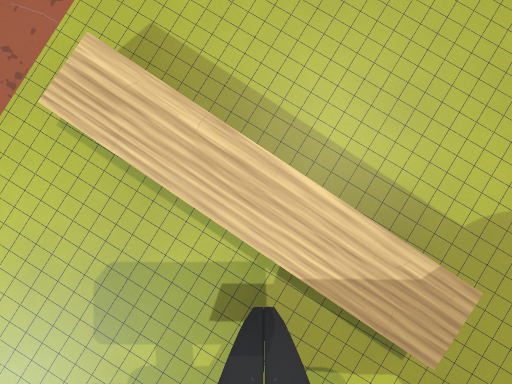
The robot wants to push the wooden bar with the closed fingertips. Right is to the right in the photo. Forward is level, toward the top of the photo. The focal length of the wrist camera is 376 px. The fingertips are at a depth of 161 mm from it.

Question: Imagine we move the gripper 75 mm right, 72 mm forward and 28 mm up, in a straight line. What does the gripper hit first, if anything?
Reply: The wooden bar
